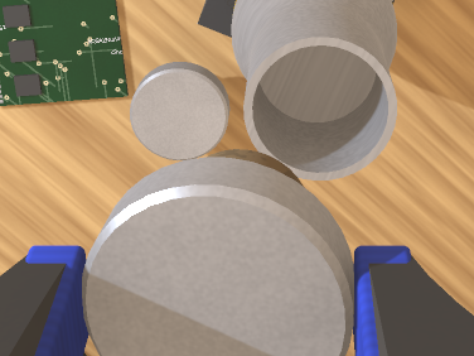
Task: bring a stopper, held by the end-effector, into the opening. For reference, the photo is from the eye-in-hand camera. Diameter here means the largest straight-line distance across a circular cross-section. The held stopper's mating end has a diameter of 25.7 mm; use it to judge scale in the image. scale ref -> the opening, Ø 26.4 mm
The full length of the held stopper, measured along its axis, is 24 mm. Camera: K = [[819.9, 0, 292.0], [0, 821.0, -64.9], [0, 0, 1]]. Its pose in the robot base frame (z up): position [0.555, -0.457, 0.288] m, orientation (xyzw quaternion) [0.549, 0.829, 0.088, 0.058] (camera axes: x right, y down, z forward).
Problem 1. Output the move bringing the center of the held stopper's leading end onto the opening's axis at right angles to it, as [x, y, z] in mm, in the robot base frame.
[-7.8, 11.0, 0.0]
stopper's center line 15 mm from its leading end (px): (225, 271)
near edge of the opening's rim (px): (322, 45)

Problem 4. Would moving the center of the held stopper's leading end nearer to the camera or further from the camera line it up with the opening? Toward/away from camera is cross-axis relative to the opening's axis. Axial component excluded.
nearer
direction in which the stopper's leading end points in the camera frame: [0.10, -0.23, 0.97]
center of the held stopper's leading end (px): (243, 211)
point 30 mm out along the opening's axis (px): (326, 189)

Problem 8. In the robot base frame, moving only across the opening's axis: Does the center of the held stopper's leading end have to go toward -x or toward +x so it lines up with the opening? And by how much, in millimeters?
8 mm -x

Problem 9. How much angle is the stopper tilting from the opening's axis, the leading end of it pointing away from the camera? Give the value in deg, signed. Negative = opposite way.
-1
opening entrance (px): (320, 110)
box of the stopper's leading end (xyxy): [175, 149, 311, 272]
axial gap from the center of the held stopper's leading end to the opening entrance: 32 mm

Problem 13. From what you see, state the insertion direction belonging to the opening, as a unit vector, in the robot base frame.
[0.00, 0.00, -1.00]

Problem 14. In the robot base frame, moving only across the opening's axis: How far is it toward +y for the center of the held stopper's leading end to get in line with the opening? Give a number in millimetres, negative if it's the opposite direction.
11
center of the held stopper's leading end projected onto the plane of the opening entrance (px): (252, 124)
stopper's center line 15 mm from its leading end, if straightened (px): (236, 270)

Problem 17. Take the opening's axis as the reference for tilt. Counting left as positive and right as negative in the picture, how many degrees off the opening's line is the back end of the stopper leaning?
6°

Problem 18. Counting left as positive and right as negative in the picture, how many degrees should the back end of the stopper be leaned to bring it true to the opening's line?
-6°
